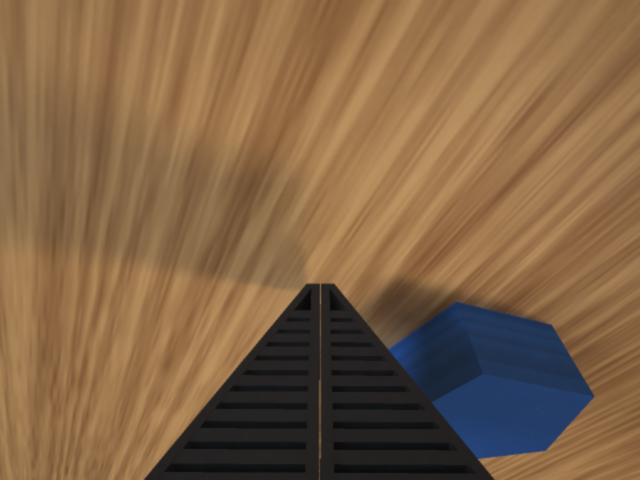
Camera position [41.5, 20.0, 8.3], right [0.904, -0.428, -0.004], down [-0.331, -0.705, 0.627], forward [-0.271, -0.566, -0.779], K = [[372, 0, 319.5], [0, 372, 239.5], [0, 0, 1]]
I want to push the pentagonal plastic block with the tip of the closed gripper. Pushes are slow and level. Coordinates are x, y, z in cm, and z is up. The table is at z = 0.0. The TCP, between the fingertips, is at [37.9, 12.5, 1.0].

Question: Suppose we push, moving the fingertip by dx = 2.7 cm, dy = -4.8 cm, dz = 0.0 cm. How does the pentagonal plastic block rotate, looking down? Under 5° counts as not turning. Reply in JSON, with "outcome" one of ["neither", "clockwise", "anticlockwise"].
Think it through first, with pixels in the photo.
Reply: The push goes from [320, 303] to [450, 366].
In the photo, it goes mostly right.
The center of mass is at [474, 388]. Projected to the push's height, it's at [471, 379].
The push's line passes through the center of mass.
Pushing right, through the center of mass, slides it with almost no turn.
Answer: {"outcome": "neither"}
